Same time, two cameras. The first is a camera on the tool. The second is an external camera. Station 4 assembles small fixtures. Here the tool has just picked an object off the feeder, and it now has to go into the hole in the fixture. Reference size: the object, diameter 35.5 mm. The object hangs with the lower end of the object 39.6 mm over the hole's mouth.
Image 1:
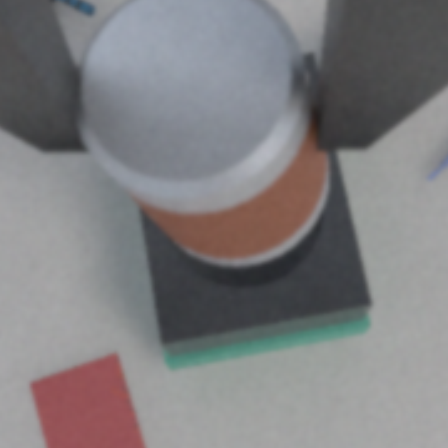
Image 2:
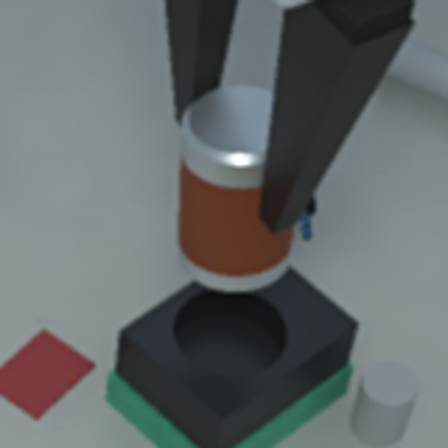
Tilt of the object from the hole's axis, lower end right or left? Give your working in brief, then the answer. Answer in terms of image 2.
Lower end at [234, 256]
50 mm back along its center line: [242, 128]
If it were straight, that would be at [254, 141]
The difference has a component of 14.8 px left
At about 3.44 px/mm, that's 14.8 / 3.44 = 4.3 mm
Its upper end leans asin(4.3 / 50) = 5° that way, so its lower end points right
So: right
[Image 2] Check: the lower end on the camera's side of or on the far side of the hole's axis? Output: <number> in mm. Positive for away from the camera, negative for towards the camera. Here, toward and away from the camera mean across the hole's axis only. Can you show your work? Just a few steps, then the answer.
Image 2: lower end at [234, 256], hole at [230, 331]
Image 1: lower end at [239, 178], hole at [243, 207]
Let g be the gap along the axis, d the offset away from image 2's camera, and s the offset to the right in image 2
s ≈ -3.2 mm
In image 2 it looks 23.0 mm out along the axis: 0.64 g + 0.77 d = 23.0
In image 1 it looks -0.1 mm across the axis (right is positive): -0.69 d + 0.73 s = -0.1
Solving: g = 39.8 mm, d = -3.2 mm
So: -3.2
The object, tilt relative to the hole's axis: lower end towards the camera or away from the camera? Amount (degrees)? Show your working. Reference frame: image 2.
If it were straight, the object would be seen about 42° from end-on
It's seen about 48° from end-on
Its upper end leans 48 - 42 = 6° away from the camera, so its lower end points towards the camera
So: towards, 6°
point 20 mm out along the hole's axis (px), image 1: [240, 184]
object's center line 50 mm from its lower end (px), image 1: [189, 87]
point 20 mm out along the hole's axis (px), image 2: [237, 291]
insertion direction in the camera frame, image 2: [-0.02, 0.54, 0.84]
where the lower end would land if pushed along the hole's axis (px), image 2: [219, 337]
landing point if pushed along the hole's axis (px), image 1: [244, 226]
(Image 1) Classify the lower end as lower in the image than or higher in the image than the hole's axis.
lower
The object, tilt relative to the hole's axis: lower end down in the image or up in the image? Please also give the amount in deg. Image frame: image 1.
0°
